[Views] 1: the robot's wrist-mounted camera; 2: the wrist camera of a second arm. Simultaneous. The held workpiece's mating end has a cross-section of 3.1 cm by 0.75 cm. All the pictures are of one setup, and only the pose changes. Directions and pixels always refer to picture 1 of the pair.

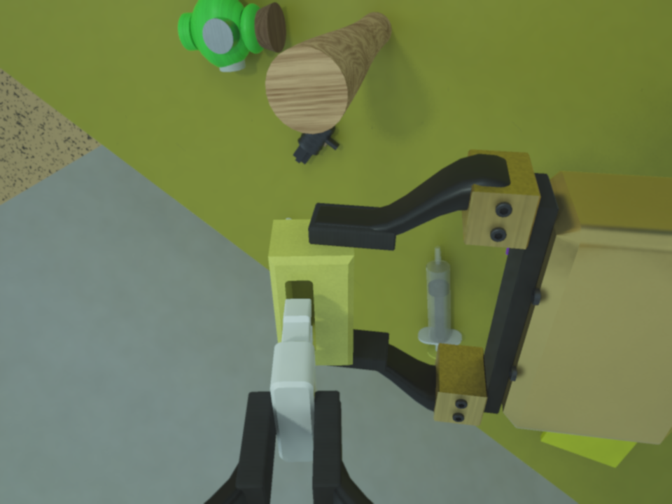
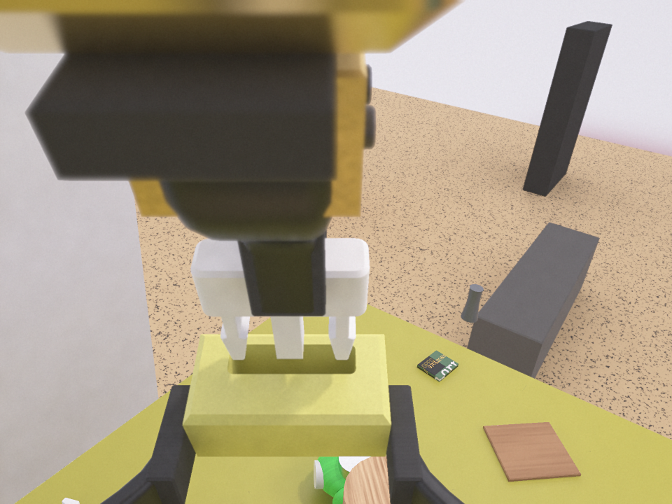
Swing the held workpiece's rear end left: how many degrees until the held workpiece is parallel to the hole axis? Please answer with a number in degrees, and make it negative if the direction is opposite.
0

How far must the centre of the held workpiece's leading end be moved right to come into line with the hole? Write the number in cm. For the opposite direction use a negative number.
0.0

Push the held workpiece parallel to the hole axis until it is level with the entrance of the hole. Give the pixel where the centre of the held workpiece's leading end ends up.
(301, 318)

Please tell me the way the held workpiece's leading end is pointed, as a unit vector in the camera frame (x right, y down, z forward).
[-0.01, -0.62, 0.78]

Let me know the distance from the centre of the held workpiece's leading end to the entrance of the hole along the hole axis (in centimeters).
0.6

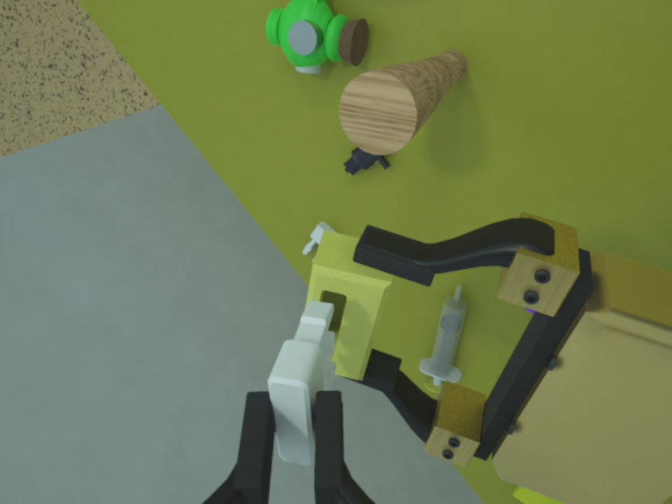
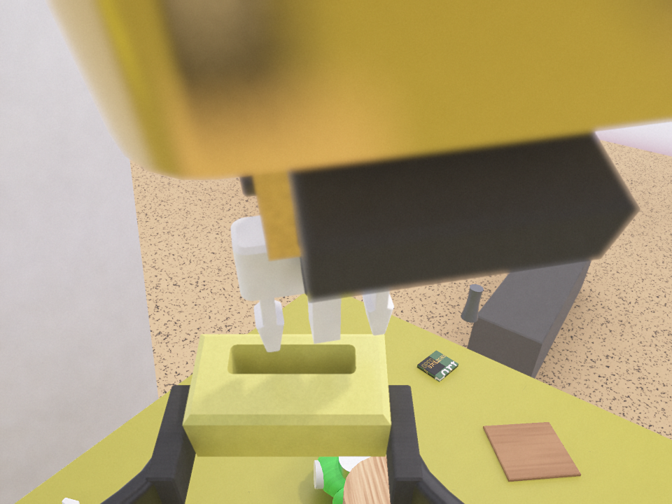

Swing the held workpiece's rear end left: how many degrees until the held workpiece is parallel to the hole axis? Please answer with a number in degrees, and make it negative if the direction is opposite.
-4

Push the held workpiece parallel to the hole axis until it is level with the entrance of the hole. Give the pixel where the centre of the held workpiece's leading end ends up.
(329, 309)

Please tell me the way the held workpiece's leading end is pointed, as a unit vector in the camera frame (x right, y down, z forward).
[0.23, -0.58, 0.79]

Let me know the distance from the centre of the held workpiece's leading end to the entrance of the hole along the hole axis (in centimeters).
1.2
